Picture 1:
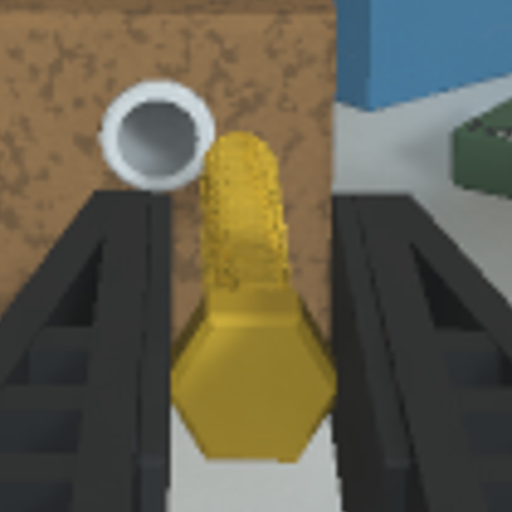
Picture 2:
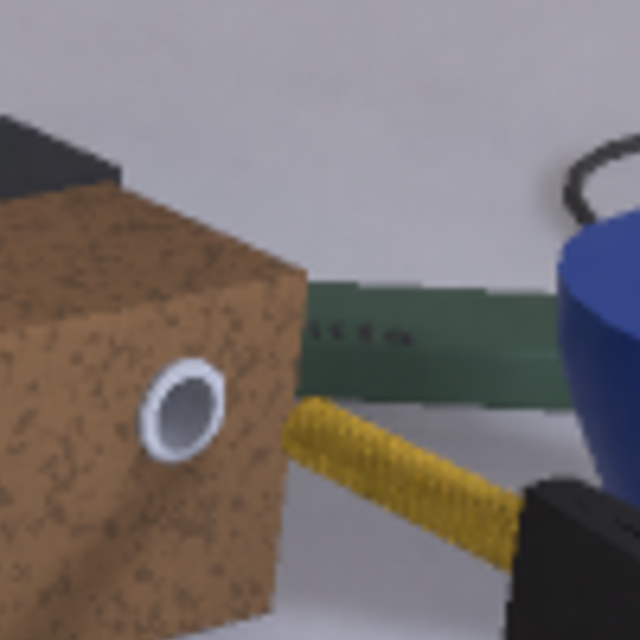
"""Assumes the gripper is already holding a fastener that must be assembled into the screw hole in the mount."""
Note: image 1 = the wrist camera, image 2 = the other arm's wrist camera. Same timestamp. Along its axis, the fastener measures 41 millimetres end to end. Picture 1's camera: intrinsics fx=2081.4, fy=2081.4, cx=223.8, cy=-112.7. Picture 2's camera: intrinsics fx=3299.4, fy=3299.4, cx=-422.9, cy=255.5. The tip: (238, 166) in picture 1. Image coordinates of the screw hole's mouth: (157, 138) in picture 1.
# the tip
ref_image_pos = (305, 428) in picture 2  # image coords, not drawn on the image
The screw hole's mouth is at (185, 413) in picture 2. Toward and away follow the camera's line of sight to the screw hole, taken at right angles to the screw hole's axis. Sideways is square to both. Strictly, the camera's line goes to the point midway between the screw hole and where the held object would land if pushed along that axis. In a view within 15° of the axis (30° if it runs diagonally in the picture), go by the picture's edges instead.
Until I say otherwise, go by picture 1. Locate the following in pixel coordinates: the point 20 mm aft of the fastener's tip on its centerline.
(244, 262)
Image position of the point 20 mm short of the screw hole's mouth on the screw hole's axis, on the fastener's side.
(153, 226)
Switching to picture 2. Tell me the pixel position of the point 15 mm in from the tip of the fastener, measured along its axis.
(431, 493)
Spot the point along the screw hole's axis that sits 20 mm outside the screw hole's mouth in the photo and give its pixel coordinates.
(347, 499)
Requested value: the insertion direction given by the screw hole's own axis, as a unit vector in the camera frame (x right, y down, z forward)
[-0.50, -0.31, 0.81]
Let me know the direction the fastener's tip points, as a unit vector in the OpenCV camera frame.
[-0.50, -0.31, 0.81]
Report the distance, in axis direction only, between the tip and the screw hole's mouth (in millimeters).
8
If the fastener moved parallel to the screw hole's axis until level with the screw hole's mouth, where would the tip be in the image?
(243, 397)
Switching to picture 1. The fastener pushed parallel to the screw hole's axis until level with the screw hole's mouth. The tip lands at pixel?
(236, 135)
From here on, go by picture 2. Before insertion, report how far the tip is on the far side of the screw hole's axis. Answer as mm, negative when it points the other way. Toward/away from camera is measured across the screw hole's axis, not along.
5
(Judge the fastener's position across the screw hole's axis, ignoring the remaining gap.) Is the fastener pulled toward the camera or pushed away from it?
pushed
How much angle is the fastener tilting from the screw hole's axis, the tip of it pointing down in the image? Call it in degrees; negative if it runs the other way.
0
